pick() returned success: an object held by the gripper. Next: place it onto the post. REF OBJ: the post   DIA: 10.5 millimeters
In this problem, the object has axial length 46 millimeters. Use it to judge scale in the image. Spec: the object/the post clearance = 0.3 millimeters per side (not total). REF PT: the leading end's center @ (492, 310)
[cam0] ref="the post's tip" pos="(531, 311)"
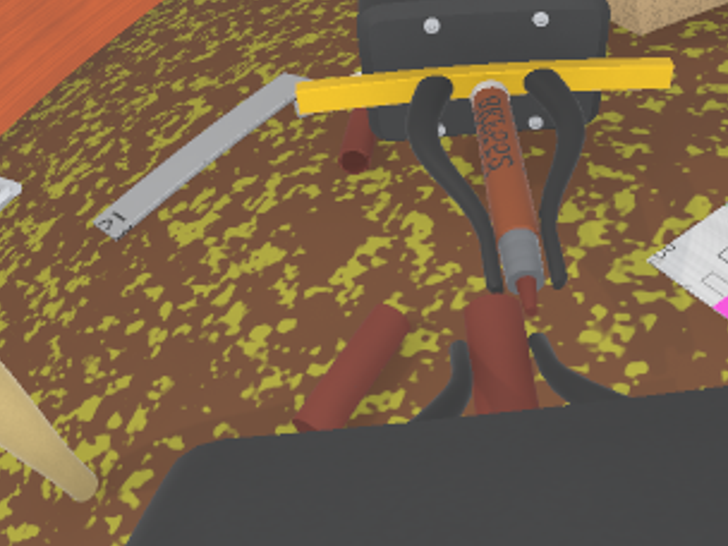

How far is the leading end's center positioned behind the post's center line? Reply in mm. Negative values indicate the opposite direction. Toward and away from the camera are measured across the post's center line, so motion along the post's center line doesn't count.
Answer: -4.9

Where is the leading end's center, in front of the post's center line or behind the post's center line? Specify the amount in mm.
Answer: 4.9 mm in front

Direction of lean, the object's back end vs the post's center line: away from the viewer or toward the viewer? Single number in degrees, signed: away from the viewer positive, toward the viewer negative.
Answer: 3
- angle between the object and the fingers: 38°
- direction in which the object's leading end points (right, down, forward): [-0.15, -0.83, 0.54]
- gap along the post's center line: 1.5 mm
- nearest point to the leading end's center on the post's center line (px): (532, 316)
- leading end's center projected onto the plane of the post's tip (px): (492, 305)
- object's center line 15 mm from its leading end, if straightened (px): (501, 363)
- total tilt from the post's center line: 3°
